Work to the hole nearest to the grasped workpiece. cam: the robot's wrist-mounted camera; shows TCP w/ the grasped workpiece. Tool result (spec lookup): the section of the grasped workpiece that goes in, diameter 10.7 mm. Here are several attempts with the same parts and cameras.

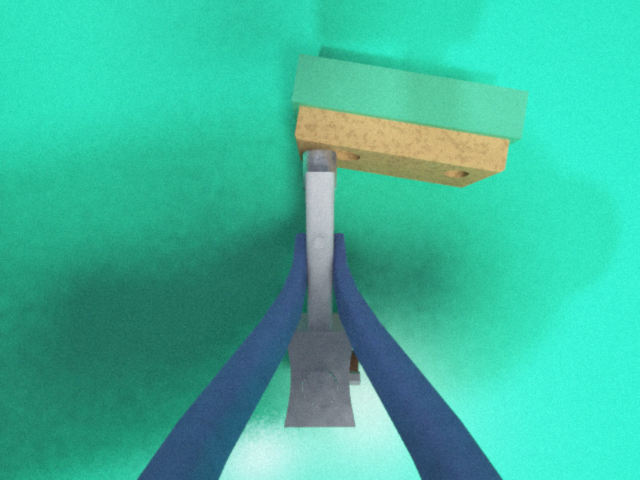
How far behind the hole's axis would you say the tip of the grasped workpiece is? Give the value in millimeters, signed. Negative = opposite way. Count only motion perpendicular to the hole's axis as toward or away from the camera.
-2
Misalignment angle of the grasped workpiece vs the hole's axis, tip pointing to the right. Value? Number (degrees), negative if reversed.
-9
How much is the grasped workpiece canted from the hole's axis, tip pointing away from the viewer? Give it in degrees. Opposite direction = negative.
-1

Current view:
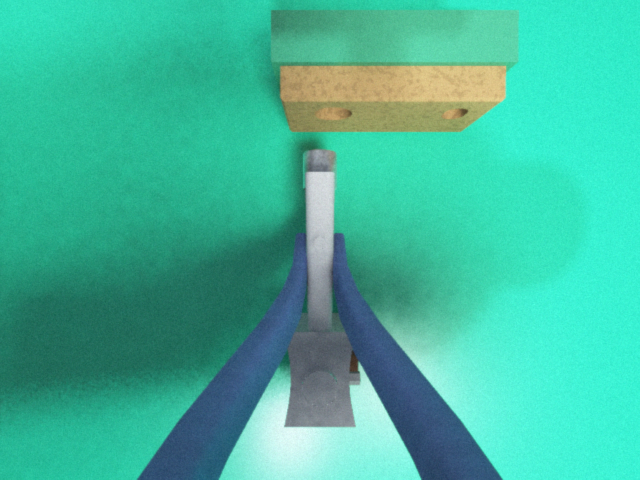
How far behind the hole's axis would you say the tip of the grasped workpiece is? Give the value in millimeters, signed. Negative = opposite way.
4
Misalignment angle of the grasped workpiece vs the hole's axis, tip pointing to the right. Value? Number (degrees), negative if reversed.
0
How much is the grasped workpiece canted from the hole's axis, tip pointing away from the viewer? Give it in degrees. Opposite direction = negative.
0

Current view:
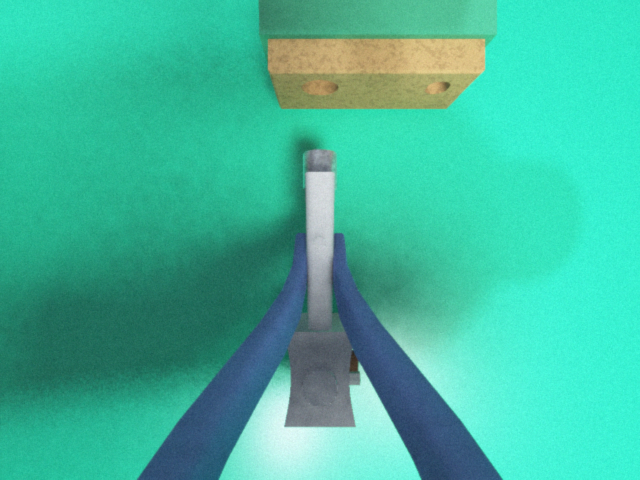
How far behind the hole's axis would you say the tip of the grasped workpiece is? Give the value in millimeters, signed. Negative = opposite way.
0
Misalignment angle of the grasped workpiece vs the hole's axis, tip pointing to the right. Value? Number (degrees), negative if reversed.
0
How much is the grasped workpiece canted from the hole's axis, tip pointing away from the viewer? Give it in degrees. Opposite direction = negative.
0

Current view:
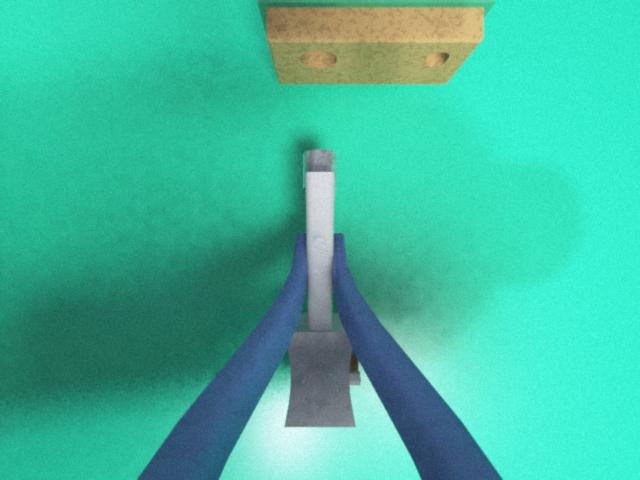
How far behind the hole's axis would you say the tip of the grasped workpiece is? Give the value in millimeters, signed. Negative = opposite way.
0
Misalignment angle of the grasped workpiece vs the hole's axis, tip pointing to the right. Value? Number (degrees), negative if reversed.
0
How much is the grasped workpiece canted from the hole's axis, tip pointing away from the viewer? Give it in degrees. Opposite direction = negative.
0

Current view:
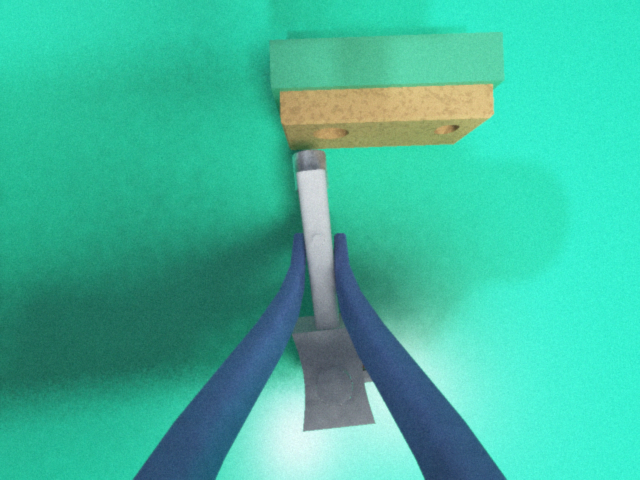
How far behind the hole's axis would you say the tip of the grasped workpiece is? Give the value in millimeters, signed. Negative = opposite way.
-1
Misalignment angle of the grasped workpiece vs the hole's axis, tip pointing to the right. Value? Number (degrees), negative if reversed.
-4
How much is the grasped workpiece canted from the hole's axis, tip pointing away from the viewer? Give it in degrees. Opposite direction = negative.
2

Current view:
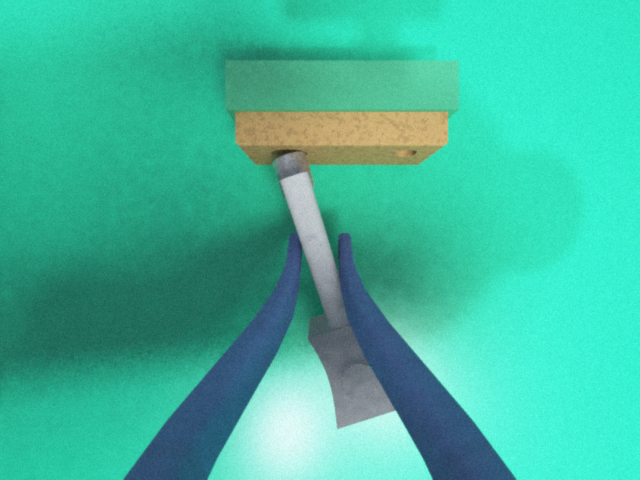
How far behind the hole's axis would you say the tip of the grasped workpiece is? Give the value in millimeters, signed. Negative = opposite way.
-2
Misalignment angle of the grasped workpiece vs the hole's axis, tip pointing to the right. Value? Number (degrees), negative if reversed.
-18

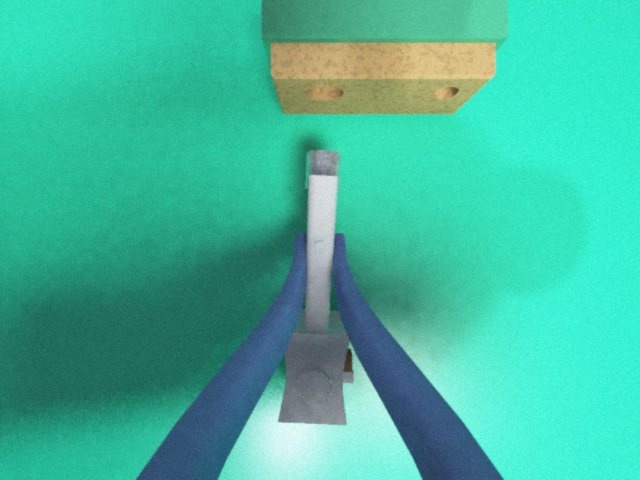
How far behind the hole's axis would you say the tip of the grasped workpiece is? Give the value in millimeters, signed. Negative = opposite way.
1
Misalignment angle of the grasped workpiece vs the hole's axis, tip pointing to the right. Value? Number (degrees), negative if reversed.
3
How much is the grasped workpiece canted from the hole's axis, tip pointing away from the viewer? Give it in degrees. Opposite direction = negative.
-5

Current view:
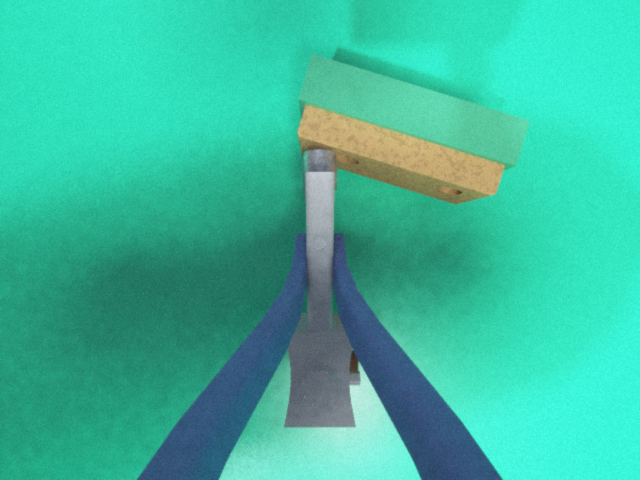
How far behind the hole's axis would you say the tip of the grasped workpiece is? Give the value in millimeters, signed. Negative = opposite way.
-4
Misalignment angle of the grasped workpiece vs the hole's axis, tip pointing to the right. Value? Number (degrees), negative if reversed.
-17
